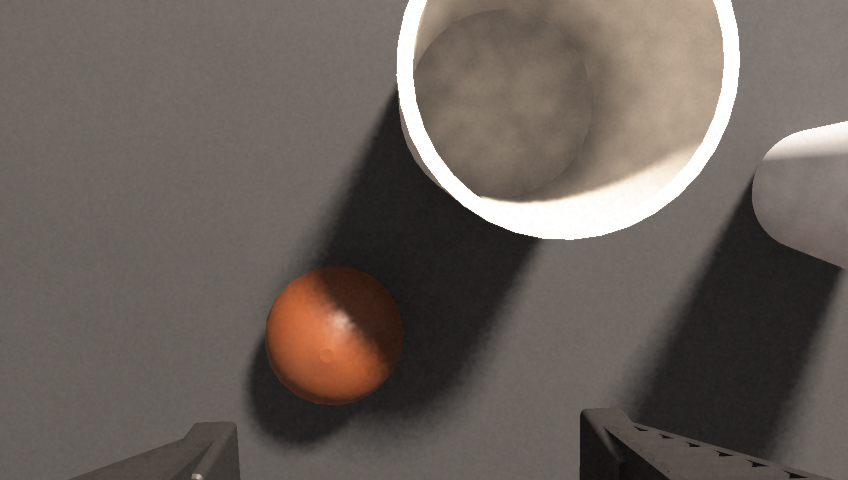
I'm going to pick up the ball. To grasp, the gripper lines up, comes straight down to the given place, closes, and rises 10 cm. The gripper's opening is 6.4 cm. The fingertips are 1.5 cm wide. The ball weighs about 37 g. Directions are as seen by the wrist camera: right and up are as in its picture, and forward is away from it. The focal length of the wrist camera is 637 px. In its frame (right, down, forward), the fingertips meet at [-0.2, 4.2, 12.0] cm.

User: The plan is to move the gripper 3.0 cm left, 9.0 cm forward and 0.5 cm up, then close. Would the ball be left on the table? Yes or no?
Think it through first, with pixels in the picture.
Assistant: Open fingertips: [227, 354] and [422, 348]
Their height above the table: 4.3 cm
Way in: clear.
The fingers overlap it by 0.6 cm from their tips.
They meet a corner or a slope.
That's too steep for friction to hold.
Answer: Yes

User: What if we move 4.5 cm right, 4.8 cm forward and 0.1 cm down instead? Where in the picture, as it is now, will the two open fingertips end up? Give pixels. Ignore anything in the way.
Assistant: [465, 404] and [704, 395]

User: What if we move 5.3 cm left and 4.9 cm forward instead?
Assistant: [91, 400] and [334, 391]
